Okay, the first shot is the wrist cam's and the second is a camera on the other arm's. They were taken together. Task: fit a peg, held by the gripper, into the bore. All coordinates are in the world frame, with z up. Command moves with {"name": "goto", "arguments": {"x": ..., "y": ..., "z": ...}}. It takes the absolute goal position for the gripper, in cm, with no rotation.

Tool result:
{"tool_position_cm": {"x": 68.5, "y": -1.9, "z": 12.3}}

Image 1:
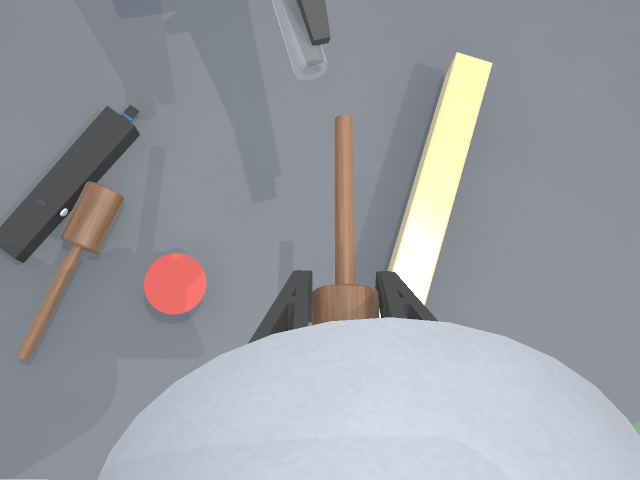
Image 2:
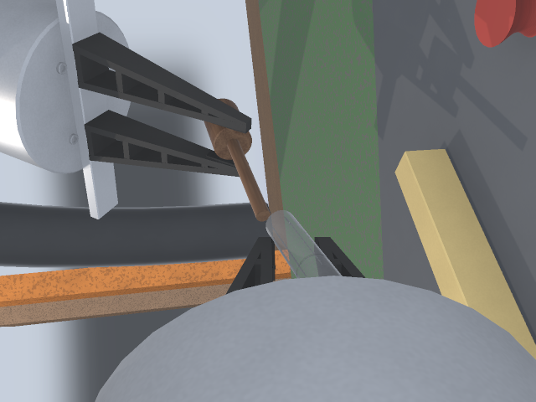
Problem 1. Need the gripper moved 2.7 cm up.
{"name": "goto", "arguments": {"x": 68.5, "y": -1.9, "z": 15.0}}
